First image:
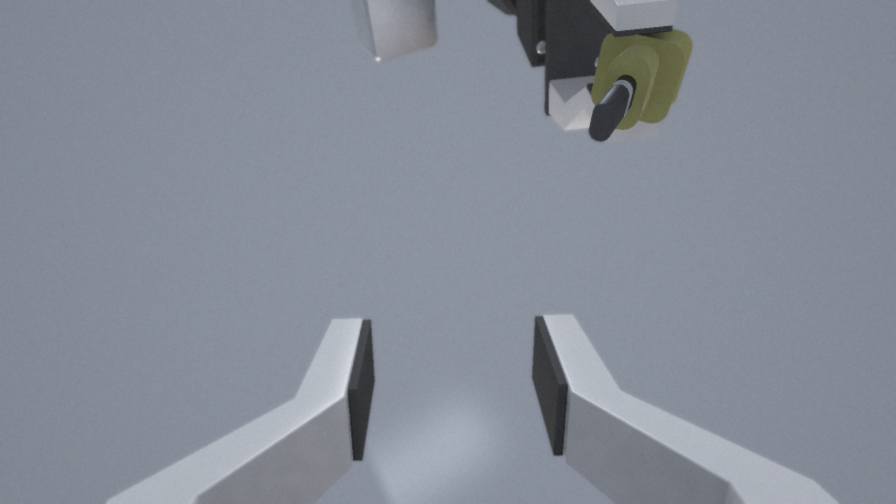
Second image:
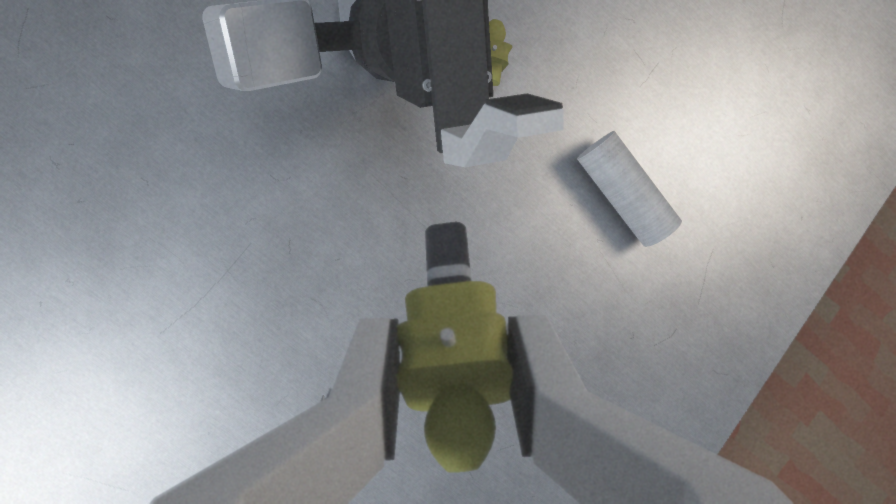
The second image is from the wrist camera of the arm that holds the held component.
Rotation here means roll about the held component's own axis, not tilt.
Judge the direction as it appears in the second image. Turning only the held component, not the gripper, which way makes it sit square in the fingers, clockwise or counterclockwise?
Clockwise

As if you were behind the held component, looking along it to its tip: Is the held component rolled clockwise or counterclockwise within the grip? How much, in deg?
8° counterclockwise

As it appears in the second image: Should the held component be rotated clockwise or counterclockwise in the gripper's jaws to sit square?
Clockwise

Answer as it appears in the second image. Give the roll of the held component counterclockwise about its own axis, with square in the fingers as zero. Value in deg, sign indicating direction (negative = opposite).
8
